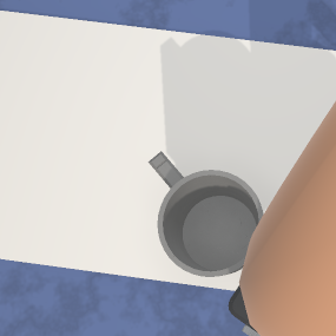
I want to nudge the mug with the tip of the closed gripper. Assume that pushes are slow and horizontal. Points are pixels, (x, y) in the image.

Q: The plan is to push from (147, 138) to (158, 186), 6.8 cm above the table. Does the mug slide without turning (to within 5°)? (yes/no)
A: no
